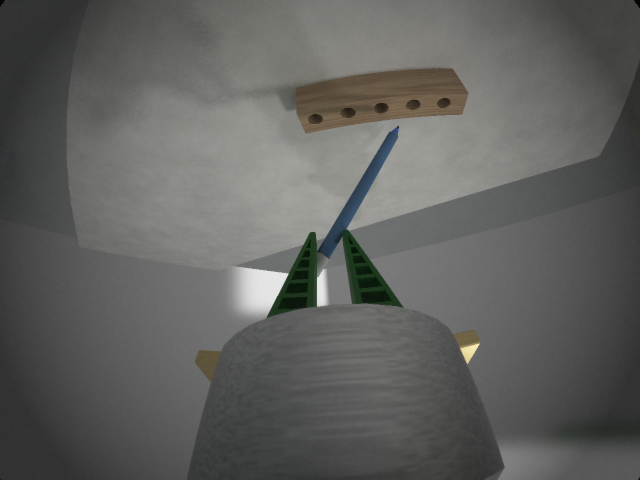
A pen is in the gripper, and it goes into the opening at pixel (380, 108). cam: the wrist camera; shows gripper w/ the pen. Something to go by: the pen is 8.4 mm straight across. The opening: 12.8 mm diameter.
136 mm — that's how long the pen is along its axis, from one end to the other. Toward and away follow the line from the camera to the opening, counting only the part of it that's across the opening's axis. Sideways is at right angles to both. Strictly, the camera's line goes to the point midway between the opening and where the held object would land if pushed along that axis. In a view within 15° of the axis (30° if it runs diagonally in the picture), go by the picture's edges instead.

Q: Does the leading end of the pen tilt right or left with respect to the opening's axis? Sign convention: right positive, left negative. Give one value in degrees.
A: 29

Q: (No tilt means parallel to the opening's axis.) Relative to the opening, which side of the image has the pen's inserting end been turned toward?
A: Right

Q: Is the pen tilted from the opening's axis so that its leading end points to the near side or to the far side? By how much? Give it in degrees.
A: 18° to the far side

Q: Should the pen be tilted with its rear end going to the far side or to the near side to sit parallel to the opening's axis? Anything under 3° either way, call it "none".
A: far side
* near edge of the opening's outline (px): (379, 103)
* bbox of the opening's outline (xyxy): [373, 103, 388, 113]
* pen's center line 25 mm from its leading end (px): (387, 144)
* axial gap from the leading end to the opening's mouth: 22 mm
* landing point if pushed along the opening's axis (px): (392, 108)
